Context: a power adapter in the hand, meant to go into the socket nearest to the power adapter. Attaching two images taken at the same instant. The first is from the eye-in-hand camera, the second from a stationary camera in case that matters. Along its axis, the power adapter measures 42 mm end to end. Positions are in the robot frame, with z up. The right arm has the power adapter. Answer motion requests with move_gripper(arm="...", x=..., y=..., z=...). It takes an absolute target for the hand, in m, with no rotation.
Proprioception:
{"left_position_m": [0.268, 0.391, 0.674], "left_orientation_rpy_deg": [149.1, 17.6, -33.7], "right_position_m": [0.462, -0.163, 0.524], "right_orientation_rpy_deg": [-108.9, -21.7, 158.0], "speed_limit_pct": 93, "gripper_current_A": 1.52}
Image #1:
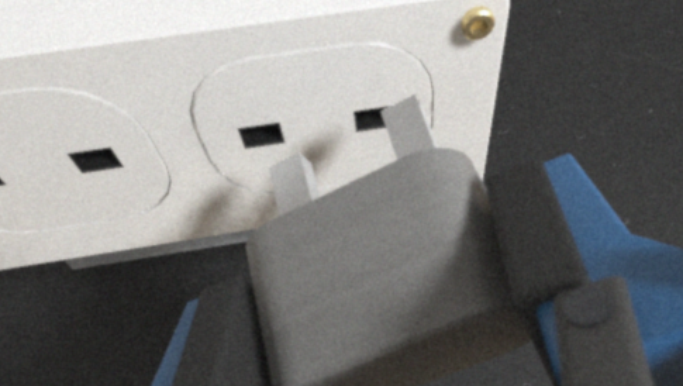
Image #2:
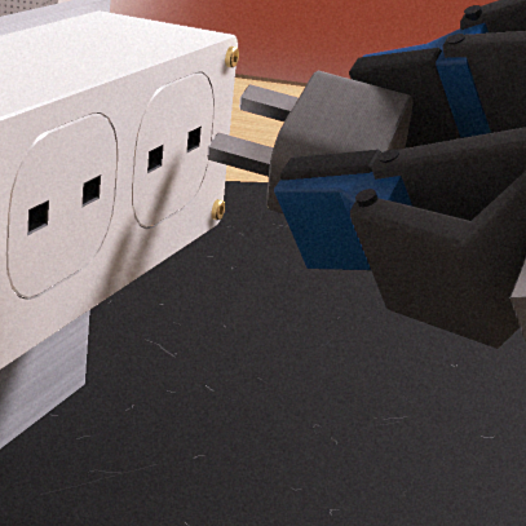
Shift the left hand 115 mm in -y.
move_gripper(arm="left", x=0.268, y=0.276, z=0.674)
